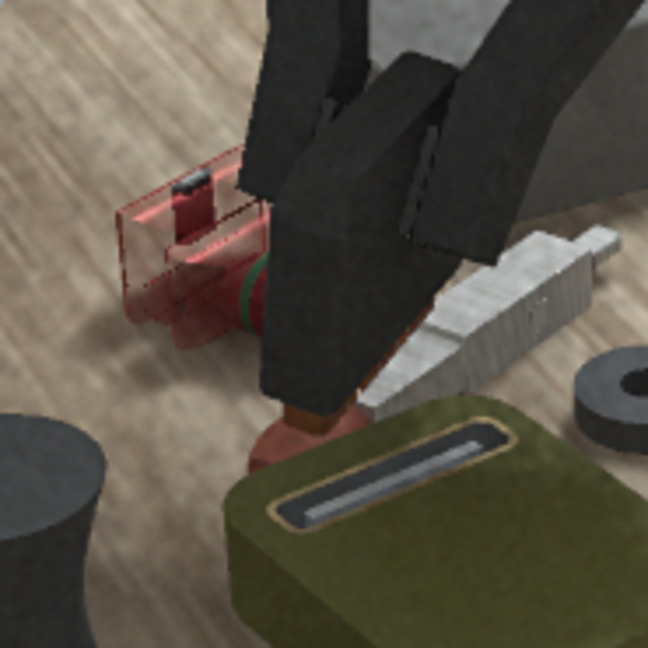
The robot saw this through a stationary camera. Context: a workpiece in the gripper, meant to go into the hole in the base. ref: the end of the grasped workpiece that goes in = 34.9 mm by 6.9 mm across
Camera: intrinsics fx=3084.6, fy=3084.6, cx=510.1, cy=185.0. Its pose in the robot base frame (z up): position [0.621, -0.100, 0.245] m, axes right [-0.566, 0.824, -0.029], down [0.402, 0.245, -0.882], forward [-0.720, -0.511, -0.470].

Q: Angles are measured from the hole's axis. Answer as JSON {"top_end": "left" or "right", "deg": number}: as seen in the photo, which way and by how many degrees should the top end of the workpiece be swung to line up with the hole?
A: {"top_end": "left", "deg": 6.6}
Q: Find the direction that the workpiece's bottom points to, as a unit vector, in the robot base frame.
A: [-0.03, -0.17, -0.99]
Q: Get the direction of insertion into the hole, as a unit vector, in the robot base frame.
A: [0.00, 0.00, -1.00]
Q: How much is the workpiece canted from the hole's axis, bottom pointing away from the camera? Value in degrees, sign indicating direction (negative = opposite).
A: 7.4
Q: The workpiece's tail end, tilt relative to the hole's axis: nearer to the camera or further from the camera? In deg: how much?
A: Nearer, 7.4°
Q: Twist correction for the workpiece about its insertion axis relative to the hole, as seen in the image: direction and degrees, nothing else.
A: clockwise 29.0°
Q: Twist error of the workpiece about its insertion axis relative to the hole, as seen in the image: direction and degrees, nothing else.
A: counterclockwise 29.0°
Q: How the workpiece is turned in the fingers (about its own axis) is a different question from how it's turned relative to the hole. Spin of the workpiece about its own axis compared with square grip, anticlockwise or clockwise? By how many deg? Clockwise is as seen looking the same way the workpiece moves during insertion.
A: Clockwise, 5.3°
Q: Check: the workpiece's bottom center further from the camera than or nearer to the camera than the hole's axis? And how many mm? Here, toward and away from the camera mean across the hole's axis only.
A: Further, 12 mm
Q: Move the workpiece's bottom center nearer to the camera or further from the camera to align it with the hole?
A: Nearer
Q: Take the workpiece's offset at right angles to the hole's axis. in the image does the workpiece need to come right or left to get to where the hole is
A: right
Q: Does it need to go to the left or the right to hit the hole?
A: right
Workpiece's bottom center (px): [359, 362]
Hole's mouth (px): [394, 473]
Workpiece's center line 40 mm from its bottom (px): [380, 120]
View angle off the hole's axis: 56.7°
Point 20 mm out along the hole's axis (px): [387, 346]
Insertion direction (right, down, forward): [0.03, 0.88, 0.47]
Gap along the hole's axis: 11 mm
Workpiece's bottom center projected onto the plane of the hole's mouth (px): [364, 428]
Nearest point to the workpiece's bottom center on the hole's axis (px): [390, 406]
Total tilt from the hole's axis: 9.9°
